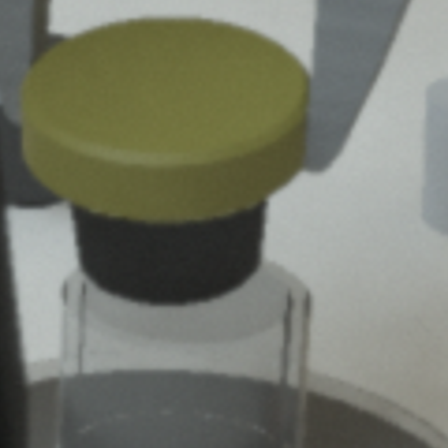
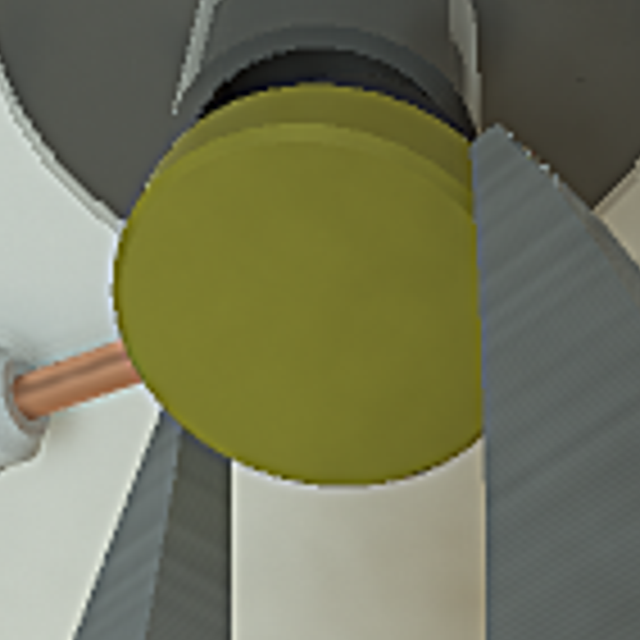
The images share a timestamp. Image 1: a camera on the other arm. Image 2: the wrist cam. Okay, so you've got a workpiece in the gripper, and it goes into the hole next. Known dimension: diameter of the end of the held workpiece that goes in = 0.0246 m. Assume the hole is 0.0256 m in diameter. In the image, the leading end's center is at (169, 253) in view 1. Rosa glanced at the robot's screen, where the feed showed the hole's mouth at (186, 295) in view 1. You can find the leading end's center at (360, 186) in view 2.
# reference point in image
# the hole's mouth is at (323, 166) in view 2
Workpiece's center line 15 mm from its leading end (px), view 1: (167, 147)
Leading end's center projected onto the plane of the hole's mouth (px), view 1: (168, 283)
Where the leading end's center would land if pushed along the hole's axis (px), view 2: (362, 161)
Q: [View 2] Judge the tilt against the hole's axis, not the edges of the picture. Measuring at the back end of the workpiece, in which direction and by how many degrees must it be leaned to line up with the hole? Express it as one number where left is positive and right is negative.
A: -7°
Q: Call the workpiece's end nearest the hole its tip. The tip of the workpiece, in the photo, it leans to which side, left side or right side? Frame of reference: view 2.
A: right
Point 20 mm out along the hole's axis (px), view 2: (309, 297)
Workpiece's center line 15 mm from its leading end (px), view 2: (334, 268)
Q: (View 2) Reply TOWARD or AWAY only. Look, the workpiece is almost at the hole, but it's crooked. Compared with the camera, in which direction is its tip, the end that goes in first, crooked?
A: AWAY
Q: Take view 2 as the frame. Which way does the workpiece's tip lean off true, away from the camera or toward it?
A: Away
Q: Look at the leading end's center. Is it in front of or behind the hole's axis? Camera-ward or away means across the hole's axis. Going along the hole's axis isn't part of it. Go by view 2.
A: In front
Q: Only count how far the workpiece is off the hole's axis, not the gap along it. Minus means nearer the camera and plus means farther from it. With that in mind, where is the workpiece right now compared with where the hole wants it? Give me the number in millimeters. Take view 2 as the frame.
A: -0.9 mm
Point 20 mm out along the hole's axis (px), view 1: (194, 141)
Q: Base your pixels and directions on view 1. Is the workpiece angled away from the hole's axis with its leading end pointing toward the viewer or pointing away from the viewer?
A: Away
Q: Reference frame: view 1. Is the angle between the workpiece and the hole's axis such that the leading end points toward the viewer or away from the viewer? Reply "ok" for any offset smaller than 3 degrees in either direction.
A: Away
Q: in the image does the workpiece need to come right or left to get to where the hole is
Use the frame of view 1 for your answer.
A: right
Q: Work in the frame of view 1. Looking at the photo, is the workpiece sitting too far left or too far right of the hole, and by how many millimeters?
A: Too far left, 2.3 mm
